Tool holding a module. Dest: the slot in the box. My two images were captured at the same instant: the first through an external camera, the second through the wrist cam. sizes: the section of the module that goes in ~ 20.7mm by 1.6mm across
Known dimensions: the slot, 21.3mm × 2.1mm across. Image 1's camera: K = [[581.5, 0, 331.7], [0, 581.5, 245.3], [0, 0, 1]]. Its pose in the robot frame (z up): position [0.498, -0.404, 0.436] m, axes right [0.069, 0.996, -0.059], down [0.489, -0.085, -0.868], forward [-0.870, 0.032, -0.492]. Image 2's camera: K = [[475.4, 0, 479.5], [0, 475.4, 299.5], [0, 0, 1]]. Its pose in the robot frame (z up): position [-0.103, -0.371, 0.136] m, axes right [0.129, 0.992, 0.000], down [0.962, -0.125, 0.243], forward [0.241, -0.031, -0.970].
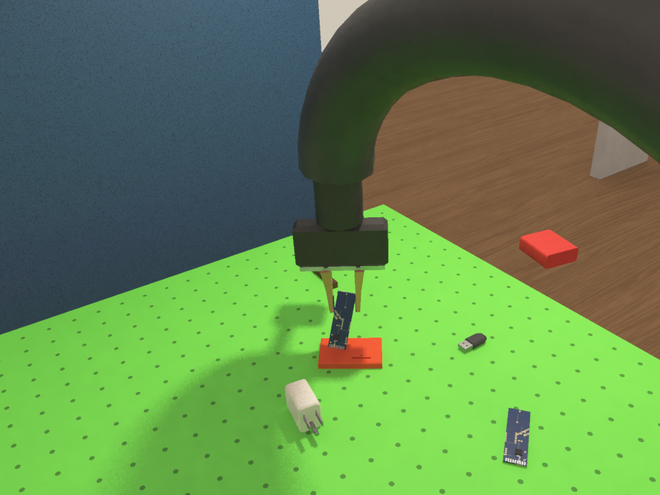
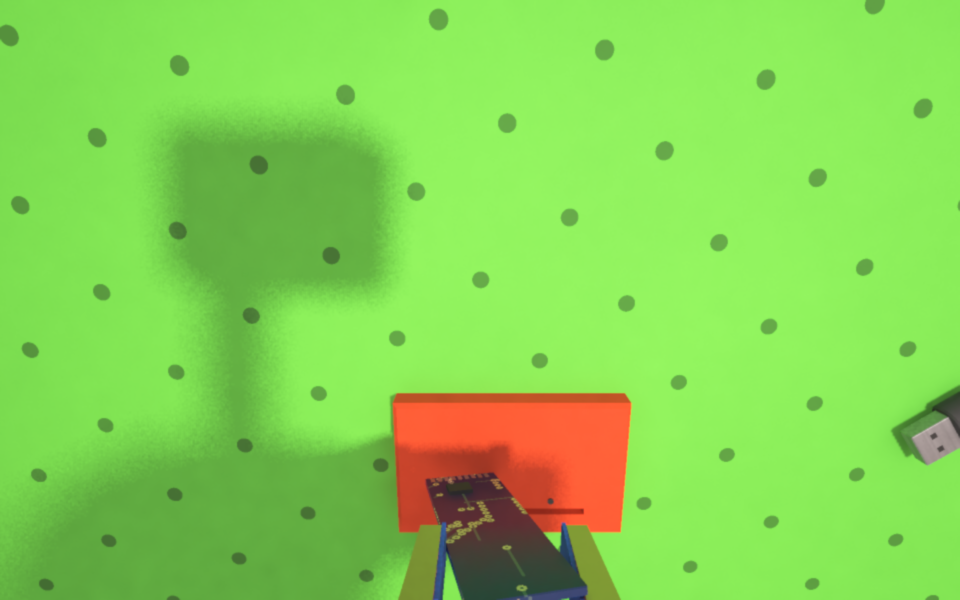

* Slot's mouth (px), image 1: (361, 357)
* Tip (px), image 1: (336, 348)
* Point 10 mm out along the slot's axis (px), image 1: (361, 350)
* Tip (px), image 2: (459, 478)
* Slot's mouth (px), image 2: (550, 511)
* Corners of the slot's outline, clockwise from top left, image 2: (516, 508), (584, 508), (583, 514), (515, 514)
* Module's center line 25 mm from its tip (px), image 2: (476, 507)
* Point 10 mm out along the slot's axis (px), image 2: (554, 534)
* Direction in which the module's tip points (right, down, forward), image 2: [-0.21, 0.07, 0.98]
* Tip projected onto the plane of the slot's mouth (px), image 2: (460, 473)
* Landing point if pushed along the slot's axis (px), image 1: (336, 349)
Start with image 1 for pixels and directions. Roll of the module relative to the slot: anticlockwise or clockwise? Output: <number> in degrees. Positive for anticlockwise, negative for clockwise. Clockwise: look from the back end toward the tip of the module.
0
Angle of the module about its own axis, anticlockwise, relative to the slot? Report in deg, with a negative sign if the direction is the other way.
0
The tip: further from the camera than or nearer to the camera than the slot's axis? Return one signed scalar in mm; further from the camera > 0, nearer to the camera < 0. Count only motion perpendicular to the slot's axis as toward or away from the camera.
16
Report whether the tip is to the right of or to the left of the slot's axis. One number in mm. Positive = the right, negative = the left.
-27
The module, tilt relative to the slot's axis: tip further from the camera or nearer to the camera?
Nearer
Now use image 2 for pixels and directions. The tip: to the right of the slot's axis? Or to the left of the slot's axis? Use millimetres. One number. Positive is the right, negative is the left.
-27
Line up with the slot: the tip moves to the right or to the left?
Right
